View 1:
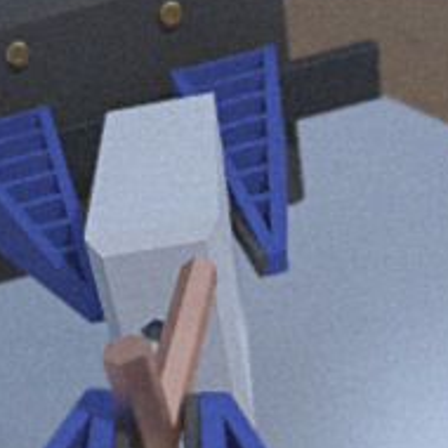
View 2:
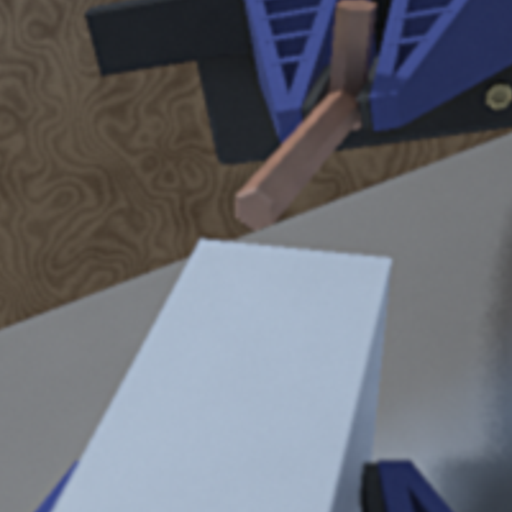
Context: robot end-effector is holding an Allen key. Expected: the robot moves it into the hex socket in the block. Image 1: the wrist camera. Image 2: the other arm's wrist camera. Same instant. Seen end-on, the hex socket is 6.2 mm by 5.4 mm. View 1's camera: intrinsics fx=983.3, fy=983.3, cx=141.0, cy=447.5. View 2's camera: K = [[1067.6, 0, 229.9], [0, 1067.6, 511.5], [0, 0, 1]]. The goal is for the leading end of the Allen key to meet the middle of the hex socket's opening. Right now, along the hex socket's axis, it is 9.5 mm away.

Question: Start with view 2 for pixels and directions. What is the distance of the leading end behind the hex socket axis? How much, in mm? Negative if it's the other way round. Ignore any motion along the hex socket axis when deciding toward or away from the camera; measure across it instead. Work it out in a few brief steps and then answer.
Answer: View 2: leading end at (253, 210), hex socket at (311, 377)
View 1: leading end at (199, 271), hex socket at (158, 335)
Let g be the gap along the axis, d the offset away from view 2's camera, and s the offset to the right in view 2
s ≈ -12.9 mm
In view 2 it looks 15.9 mm out along the axis: 0.57 g - 0.82 d - 0.08 s = 15.9
In view 1 it looks -8.9 mm out along the axis: 0.54 g + 0.73 d + 0.43 s = -8.9
Solving: g = 9.4 mm, d = -11.6 mm
Final answer: -11.6
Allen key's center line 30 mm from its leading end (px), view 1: (163, 408)
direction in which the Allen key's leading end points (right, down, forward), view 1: [0.18, -0.65, 0.74]
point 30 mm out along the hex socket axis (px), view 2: (349, 255)
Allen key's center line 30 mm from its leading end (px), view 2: (333, 119)
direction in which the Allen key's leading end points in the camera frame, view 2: [-0.37, 0.60, -0.71]
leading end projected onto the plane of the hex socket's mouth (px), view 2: (235, 249)
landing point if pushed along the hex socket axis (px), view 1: (199, 238)
